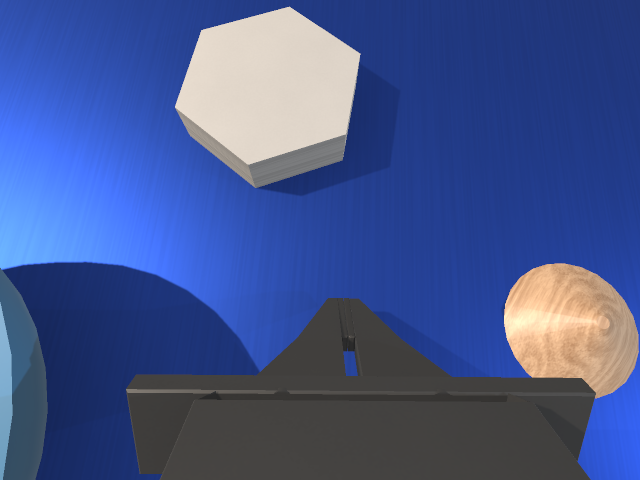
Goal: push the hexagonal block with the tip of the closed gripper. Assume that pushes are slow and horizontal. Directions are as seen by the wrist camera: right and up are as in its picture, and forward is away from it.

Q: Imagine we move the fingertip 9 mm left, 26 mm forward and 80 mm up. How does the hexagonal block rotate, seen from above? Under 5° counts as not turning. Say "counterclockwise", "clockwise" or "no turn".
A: counterclockwise
